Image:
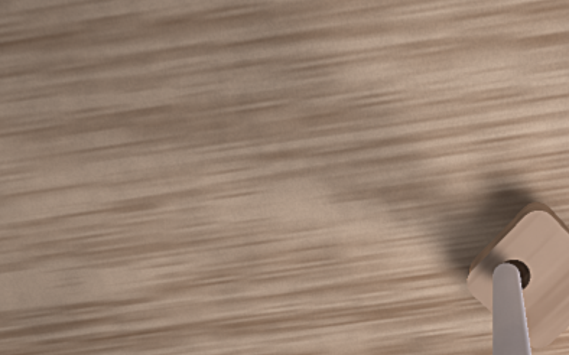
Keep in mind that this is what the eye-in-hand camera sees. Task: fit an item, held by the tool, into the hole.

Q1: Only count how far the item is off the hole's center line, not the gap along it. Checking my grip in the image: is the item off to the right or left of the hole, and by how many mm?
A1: Left, 3 mm
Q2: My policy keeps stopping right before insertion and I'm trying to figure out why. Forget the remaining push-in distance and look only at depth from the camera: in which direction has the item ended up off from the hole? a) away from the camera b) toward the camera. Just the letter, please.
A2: b
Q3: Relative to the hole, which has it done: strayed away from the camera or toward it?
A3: toward
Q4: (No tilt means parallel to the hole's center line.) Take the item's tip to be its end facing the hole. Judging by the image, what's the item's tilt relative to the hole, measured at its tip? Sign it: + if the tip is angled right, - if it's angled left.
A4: -2°
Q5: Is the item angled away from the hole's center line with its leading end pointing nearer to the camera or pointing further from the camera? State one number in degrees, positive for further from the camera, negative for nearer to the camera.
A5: 1
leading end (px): [506, 276]
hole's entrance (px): [513, 276]
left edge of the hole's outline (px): [496, 275]
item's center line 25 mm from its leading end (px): [507, 298]
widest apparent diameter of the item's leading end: 27 px
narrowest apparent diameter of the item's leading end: 27 px
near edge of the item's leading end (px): [506, 263]
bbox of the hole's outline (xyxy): [496, 259, 530, 292]
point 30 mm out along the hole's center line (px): [513, 303]
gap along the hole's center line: 4 mm
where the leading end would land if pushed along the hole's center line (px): [506, 273]
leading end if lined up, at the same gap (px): [513, 279]
